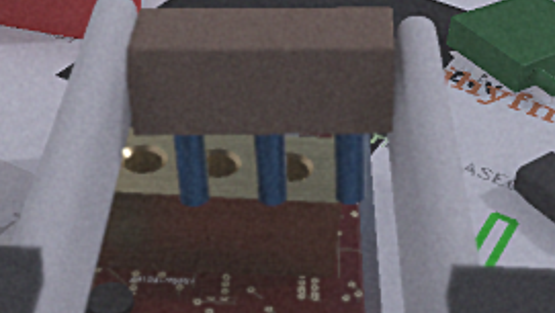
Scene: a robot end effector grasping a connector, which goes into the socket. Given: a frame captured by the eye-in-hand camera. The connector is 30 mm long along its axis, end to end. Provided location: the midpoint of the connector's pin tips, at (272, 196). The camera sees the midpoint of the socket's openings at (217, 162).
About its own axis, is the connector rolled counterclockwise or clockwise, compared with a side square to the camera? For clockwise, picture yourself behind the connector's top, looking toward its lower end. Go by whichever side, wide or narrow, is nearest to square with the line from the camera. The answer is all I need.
clockwise

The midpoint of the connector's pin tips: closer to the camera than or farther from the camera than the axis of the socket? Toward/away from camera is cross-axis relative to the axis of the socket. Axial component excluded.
closer

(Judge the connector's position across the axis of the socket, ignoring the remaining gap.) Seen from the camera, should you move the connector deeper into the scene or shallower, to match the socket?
Deeper

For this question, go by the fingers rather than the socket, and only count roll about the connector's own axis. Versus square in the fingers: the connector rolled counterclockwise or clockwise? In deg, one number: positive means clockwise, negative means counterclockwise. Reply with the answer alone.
2

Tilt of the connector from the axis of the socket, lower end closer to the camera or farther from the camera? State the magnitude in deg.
4° closer

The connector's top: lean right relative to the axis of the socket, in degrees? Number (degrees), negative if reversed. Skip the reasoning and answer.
-6

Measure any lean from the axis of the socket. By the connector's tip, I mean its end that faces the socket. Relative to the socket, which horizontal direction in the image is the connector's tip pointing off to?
Right

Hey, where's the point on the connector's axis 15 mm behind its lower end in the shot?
(268, 115)

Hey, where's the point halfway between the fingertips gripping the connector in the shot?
(266, 60)

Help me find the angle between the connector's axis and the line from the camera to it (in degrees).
54

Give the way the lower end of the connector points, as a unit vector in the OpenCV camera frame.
[-0.02, 0.88, 0.48]

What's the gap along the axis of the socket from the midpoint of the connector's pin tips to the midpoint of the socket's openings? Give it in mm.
3.2 mm

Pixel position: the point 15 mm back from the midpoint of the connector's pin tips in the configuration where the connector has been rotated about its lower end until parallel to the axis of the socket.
(279, 119)

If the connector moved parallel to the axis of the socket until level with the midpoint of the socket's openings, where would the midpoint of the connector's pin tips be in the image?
(271, 212)

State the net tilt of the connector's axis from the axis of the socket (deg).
7
